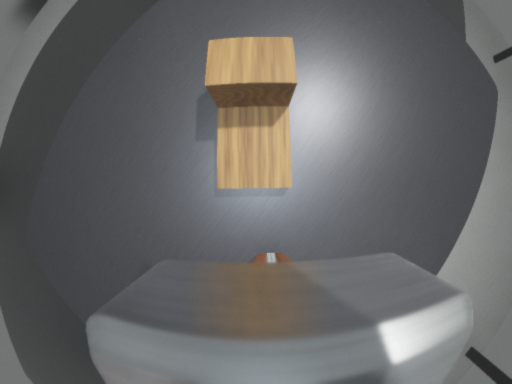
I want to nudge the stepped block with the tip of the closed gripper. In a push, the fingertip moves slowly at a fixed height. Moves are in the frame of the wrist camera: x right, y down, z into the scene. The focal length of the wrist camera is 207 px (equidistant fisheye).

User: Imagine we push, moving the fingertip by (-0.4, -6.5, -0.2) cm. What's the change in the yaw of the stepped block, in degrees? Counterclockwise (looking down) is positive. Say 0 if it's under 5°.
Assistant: 0

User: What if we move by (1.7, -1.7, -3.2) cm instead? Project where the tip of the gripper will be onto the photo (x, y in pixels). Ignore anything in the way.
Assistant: (308, 245)

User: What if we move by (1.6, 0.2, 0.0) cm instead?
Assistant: (293, 261)

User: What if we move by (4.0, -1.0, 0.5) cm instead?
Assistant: (326, 240)
